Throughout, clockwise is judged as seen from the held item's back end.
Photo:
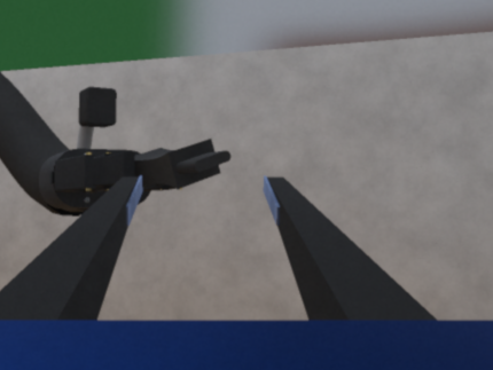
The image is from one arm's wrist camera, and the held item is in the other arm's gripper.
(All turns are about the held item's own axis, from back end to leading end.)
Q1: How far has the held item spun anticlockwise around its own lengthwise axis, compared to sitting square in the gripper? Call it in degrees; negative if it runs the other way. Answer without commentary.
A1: -17.1
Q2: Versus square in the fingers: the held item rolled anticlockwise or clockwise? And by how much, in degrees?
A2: 17.1 degrees clockwise
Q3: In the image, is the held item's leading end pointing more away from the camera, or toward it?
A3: toward
